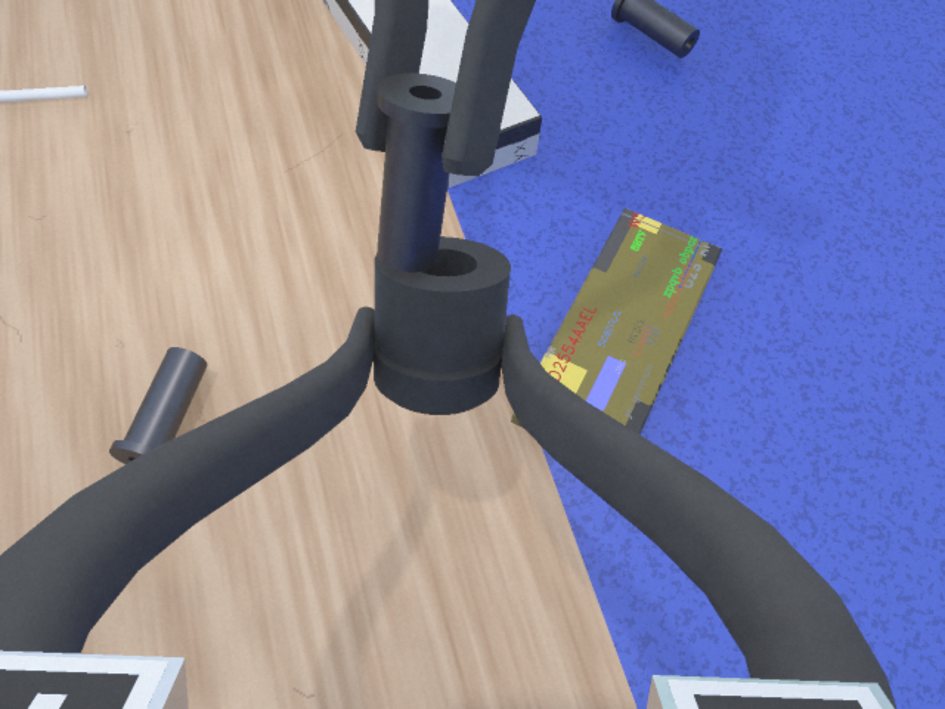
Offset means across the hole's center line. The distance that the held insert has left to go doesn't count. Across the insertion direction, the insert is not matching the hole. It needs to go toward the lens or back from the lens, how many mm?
Back from the lens, 3.5 mm.
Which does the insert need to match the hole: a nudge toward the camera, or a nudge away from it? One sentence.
It needs a nudge away from the camera.
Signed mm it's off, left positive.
5.8 mm
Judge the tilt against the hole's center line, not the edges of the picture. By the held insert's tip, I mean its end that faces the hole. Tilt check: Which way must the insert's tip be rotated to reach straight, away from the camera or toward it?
The tip must be rotated 11° toward the camera.
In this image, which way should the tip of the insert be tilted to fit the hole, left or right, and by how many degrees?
Right, 4 degrees
